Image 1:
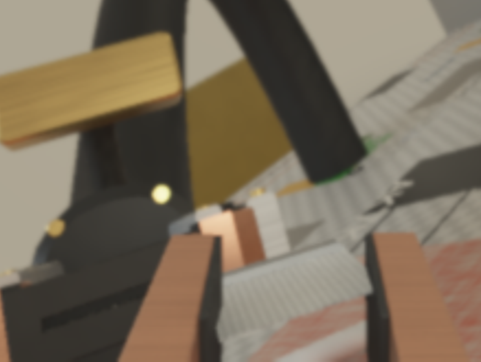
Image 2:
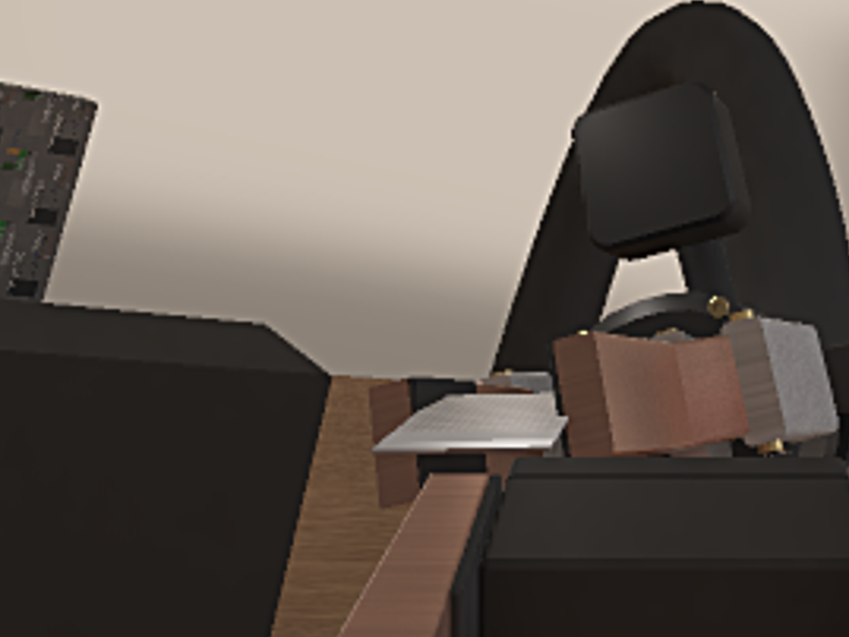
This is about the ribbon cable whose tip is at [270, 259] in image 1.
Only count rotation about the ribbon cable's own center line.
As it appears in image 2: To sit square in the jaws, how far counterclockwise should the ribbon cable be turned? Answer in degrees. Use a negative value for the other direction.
14

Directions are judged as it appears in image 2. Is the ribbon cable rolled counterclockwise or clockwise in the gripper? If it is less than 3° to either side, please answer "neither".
Clockwise

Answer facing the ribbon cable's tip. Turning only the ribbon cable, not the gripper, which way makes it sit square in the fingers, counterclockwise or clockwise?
Counterclockwise

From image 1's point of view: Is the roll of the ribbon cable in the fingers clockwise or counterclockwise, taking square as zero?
Counterclockwise
